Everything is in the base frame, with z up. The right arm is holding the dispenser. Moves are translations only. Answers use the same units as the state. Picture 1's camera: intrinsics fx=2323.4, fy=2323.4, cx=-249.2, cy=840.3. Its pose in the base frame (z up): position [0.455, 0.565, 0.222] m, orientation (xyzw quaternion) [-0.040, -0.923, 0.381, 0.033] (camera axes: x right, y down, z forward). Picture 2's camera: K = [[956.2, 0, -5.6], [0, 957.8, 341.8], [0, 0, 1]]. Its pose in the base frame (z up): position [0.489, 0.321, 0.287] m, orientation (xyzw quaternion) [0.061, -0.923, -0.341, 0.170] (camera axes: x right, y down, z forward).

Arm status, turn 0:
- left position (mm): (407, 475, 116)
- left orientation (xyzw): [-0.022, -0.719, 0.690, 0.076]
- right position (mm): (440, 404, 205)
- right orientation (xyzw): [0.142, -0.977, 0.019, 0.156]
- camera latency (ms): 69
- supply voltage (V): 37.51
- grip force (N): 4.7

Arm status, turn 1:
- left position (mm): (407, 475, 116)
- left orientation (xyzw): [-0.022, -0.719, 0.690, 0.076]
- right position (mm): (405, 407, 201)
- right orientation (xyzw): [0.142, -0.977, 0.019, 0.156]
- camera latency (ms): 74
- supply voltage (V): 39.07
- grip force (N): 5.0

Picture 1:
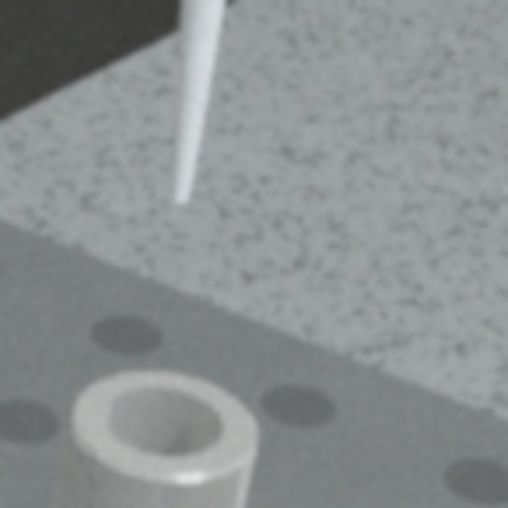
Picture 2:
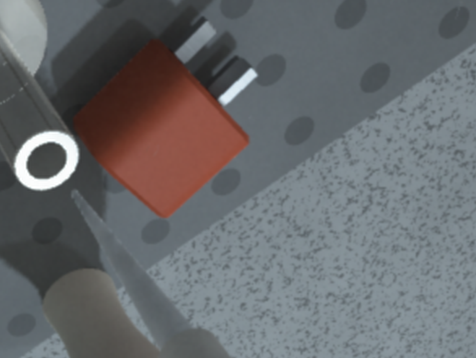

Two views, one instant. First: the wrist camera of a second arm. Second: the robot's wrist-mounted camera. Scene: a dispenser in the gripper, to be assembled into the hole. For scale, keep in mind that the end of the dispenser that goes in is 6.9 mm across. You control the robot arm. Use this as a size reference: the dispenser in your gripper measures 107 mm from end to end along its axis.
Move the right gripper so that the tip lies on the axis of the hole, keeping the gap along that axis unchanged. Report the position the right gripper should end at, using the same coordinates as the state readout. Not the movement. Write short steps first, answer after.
Now at (405, 407, 201)
Move by (-1, 3, 0)
x: 405 - 1 = 404
y: 407 + 3 = 410
z: 201 + 0 = 201
Answer: (404, 410, 201)

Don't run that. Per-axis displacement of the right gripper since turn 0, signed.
(-35, 3, -4)

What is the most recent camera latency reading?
74 ms

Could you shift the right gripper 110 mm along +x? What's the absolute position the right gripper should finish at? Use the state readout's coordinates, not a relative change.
(515, 407, 201)
